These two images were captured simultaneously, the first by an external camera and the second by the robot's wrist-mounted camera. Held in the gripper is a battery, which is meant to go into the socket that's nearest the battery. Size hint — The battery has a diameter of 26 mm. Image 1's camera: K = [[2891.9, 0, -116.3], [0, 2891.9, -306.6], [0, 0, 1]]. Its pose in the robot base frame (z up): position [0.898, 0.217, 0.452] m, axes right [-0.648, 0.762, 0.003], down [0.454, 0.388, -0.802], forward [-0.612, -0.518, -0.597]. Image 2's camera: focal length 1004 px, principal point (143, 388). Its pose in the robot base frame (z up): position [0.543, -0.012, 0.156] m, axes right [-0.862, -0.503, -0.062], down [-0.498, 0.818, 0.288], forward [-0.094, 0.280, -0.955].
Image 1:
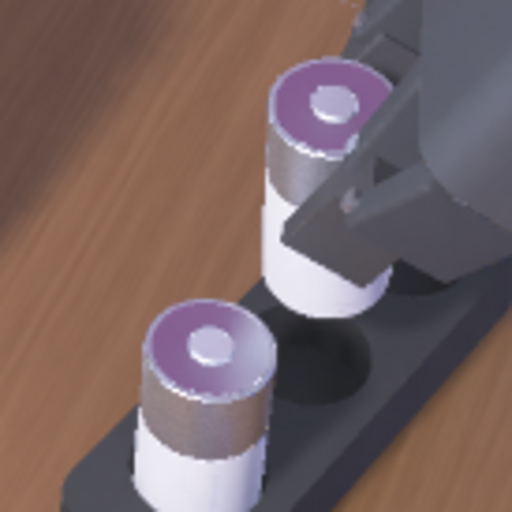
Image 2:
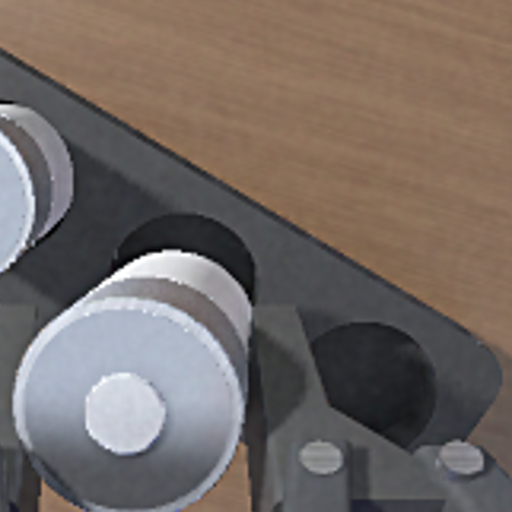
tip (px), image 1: (326, 268)
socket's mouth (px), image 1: (305, 353)
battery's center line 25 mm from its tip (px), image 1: (330, 189)
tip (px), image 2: (173, 332)
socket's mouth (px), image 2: (182, 288)
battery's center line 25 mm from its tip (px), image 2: (153, 365)
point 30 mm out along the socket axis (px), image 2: (178, 325)
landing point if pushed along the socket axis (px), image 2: (178, 297)
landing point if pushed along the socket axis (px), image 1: (313, 357)

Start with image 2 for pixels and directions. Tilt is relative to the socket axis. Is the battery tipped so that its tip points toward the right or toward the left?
Its tip points toward the right.

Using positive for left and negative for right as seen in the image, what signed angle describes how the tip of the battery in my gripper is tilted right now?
-4°

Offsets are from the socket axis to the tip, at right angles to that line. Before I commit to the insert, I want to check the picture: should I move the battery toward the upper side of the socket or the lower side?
Move it toward the upper side in the picture.

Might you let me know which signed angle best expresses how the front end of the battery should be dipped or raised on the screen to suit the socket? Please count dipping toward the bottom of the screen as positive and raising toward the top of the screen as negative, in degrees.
-3°

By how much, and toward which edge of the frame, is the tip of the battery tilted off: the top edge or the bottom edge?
3° toward the bottom edge
